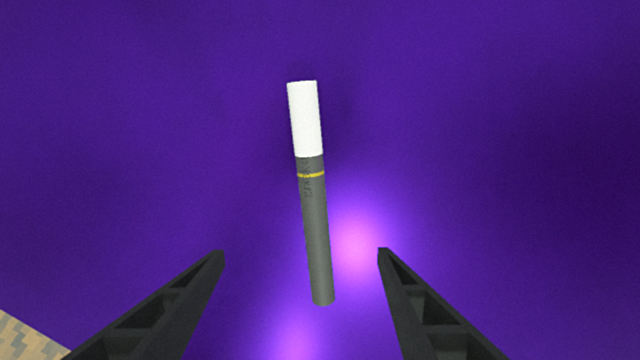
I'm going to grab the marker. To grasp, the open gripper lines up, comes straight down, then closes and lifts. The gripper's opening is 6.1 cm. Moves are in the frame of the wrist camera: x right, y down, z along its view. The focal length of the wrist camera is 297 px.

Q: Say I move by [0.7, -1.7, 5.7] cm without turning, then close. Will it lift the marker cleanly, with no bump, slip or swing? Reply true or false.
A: false

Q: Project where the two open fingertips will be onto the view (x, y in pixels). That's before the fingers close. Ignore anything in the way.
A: [266, 204] and [369, 202]

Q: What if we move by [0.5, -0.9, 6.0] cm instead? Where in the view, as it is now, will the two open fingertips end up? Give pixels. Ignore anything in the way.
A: [264, 216] and [365, 214]

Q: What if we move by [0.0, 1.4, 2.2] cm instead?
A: [239, 274] and [368, 272]

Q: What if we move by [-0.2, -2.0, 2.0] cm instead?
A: [233, 204] and [364, 201]
